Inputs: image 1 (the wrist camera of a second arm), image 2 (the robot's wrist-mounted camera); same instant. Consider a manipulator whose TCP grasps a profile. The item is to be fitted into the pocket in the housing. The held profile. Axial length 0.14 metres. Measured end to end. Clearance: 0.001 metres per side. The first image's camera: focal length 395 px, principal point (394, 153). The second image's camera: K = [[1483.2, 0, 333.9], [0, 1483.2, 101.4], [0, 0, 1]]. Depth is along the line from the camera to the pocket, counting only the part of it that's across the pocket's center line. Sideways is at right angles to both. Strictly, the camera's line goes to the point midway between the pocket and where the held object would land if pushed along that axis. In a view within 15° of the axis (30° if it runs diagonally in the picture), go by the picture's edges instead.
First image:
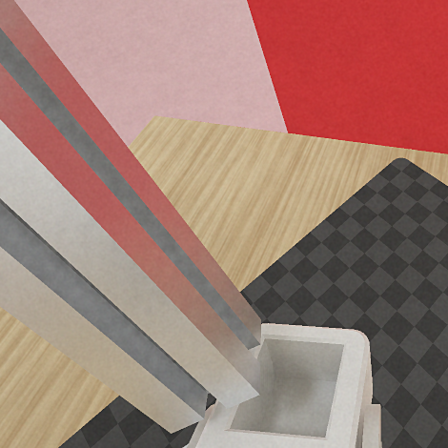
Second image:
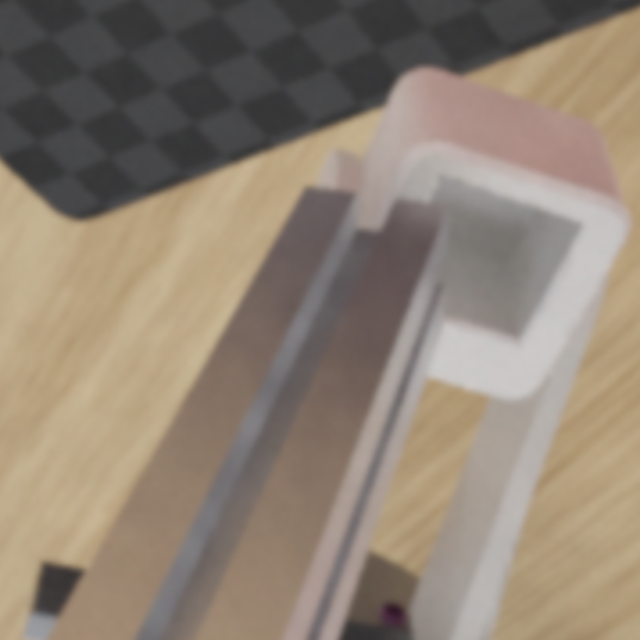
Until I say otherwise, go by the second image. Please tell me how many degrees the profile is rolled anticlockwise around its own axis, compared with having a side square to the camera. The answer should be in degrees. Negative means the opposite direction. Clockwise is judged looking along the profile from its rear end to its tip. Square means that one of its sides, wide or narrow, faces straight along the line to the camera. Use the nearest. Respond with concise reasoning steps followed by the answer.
Across its tip, its midline runs from (305, 247) to (445, 268)
Square to the camera, that would run from (309, 228) to (441, 287)
So it's rolled about 19° anticlockwise
So: 19
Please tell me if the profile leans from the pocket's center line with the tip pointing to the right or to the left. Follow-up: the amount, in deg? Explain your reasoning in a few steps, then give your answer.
Tip at (374, 257)
50 mm back along its center line: (270, 493)
If it were straight, that would be at (385, 519)
The difference has a component of 112.1 px to the left
At about 9.14 px/mm, that's 112.1 / 9.14 = 12.3 mm
Its rear end leans asin(12.3 / 50) = 14° that way, so its tip points to the right
So: 14° right
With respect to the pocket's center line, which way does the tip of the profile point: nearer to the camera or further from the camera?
Further
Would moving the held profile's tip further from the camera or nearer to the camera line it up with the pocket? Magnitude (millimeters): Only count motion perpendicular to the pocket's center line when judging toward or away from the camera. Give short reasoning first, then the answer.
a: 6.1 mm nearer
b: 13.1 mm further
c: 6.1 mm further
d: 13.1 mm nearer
The second image: tip at (374, 257), pocket at (482, 263)
The first image: tip at (220, 371), pocket at (291, 381)
Let g be the gap along the axis, d the offset away from the second image's camera, and s the offset to the right in the second image
s ≈ -15.0 mm
In the second image it looks -2.9 mm out along the axis: 0.58 g + 0.82 d + 0.05 s = -2.9
In the first image it looks 8.7 mm out along the axis: 0.51 g - 0.86 d - 0.06 s = 8.7
Solving: g = 5.0 mm, d = -6.1 mm
So: c
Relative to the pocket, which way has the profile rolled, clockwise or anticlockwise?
Anticlockwise
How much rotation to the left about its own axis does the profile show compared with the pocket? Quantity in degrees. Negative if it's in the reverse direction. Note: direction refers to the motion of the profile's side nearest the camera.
21
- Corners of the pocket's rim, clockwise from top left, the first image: (264, 336), (344, 342), (324, 435), (228, 426)
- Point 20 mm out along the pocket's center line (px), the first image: (277, 331)
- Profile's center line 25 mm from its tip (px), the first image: (159, 309)
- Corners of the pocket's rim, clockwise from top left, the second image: (442, 178), (585, 226), (521, 343), (382, 299)
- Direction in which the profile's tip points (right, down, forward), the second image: [0.25, -0.42, 0.87]
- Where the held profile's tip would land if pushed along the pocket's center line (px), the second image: (374, 238)
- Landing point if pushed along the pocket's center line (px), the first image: (225, 382)
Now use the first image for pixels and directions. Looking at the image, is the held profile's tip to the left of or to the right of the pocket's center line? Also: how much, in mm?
13.6 mm left
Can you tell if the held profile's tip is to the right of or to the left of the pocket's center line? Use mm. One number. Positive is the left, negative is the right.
13.6
